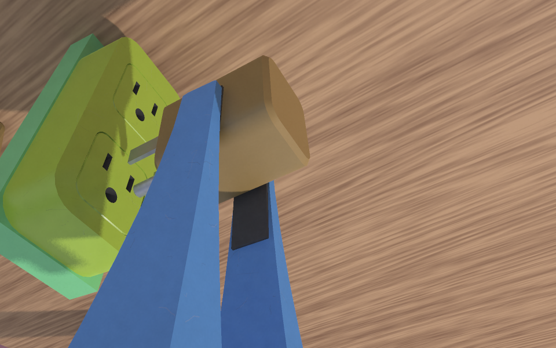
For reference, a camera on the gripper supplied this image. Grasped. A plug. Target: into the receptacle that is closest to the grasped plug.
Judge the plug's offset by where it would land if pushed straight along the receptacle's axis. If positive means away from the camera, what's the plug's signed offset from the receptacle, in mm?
-2.4 mm

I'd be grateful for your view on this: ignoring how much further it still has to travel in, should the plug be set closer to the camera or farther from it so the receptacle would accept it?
farther

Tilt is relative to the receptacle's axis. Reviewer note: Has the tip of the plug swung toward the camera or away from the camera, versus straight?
The tip has swung 2° toward the camera.

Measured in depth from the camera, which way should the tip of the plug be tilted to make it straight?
Away from the camera

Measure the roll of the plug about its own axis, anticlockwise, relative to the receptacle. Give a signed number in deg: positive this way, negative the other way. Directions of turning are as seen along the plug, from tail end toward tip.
1

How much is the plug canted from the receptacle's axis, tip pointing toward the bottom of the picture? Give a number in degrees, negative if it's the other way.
4

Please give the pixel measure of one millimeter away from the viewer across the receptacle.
1.8

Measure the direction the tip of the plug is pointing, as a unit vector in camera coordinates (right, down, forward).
[-0.87, 0.38, 0.31]

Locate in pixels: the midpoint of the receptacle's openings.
x=115, y=183

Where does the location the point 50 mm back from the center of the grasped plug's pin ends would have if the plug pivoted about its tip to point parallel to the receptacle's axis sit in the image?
x=265, y=130

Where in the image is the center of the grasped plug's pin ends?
x=139, y=179

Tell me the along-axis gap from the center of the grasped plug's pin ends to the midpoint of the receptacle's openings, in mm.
11.7 mm

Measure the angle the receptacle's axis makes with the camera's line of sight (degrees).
53°

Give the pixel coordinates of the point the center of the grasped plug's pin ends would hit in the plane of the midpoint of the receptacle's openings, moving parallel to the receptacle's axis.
x=113, y=189

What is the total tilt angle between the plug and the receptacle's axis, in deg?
4°

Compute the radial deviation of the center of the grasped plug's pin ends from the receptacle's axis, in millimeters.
3.1 mm
